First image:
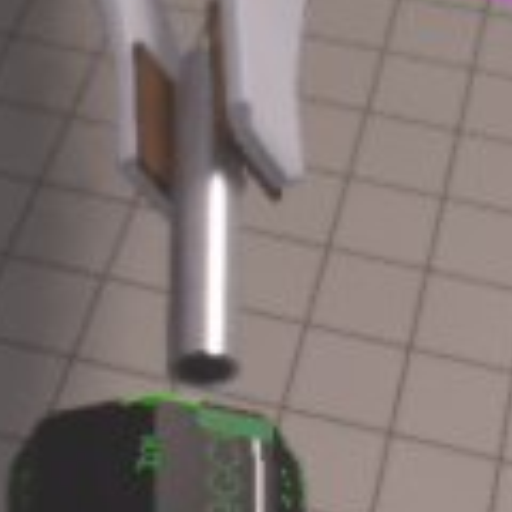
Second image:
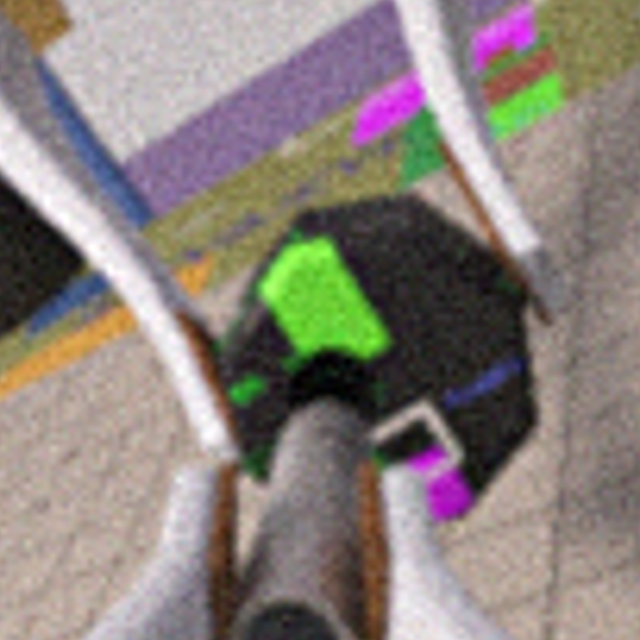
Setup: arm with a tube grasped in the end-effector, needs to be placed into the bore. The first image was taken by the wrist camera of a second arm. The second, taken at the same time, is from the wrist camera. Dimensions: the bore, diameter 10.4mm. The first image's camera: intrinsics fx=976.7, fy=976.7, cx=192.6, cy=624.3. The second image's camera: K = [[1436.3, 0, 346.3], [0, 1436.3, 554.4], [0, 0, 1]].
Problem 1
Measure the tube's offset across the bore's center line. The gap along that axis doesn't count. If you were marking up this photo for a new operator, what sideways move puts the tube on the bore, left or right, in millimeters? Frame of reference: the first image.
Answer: Left, 2 mm
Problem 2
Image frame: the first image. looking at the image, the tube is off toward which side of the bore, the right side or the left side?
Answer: the right side
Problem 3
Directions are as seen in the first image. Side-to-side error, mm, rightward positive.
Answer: 2 mm
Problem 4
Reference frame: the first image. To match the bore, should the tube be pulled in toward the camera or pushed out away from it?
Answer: Pulled in
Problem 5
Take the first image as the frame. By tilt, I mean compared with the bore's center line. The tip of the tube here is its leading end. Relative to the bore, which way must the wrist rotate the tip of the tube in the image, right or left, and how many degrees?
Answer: Right, 2 degrees
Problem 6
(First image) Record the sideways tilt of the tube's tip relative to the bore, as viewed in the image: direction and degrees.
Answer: Left, 2°
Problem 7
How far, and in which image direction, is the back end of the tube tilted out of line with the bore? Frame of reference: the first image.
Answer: 2° to the right
